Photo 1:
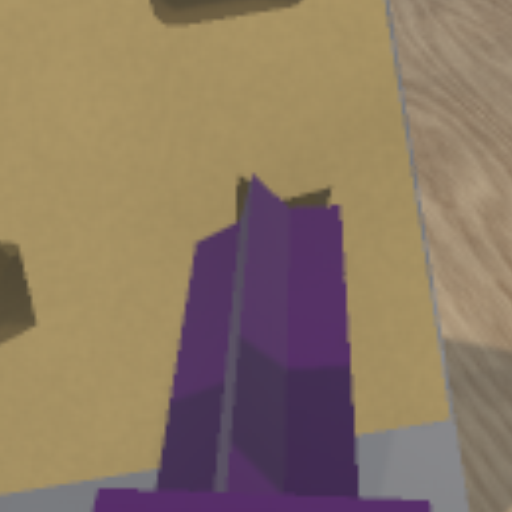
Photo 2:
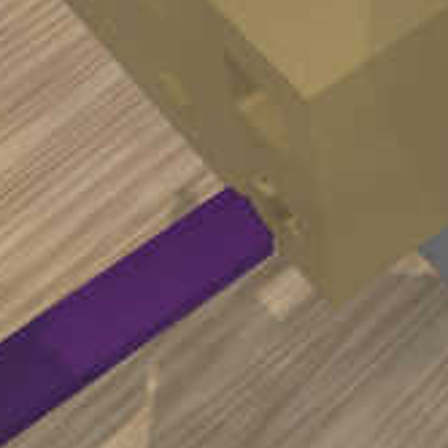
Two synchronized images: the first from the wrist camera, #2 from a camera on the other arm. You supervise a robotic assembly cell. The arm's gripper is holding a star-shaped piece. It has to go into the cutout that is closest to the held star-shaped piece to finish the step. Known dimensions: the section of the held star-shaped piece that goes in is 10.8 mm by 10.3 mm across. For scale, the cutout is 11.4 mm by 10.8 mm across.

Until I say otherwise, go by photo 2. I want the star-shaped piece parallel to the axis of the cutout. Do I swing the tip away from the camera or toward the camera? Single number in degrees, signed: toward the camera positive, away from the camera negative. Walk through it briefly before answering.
If it were straight, the star-shaped piece would be seen about 78° from end-on
It's seen about 81° from end-on
Its back end leans 81 - 78 = 3° away from the camera, so its tip points toward the camera
Final answer: -3
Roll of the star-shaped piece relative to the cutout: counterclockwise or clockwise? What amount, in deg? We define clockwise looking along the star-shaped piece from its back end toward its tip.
12 deg clockwise
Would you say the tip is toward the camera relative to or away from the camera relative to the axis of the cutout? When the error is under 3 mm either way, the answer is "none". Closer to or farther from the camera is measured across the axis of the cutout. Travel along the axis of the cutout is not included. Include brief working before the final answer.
Photo 2: tip at x=255, y=217, cutout at x=277, y=205
Photo 1: tip at x=274, y=245, cutout at x=276, y=242
Let g be the gap along the axis, d the offset away from photo 2's camera, and s the offset downward in photo 2
s ≈ -0.4 mm
In photo 2 it looks 3.2 mm out along the axis: 0.97 g + 0.22 d = 3.2
In photo 1 it looks 0.2 mm out along the axis: 0.29 g + 0.91 d + 0.29 s = 0.2
Solving: g = 3.5 mm, d = -0.8 mm
Final answer: none
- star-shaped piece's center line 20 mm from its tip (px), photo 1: x=270, y=350
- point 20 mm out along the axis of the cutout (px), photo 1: x=276, y=333
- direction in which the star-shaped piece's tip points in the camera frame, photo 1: [-0.02, -0.37, 0.93]
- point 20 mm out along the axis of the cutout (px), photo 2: x=152, y=293
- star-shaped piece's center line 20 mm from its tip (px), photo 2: x=127, y=306
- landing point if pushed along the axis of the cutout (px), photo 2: x=276, y=202
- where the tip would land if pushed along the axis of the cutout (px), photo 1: x=274, y=231
